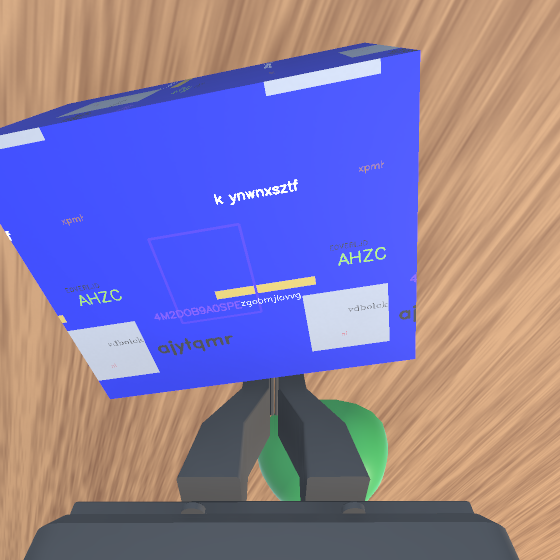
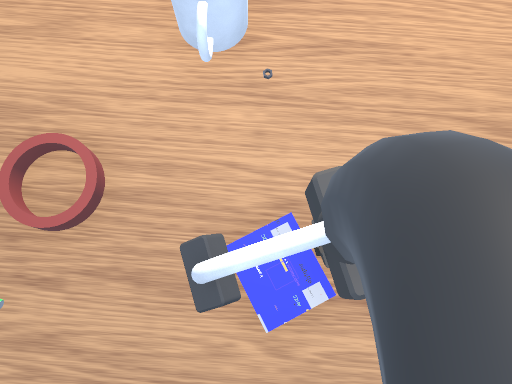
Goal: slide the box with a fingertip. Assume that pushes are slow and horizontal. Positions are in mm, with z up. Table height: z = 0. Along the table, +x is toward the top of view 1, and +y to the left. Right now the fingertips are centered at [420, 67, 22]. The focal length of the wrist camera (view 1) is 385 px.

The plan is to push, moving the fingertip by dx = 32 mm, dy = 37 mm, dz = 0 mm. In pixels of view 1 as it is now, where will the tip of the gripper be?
[152, 283]

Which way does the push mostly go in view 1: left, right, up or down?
left

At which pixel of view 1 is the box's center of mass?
[233, 225]

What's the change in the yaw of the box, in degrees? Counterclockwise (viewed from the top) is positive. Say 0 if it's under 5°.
-28
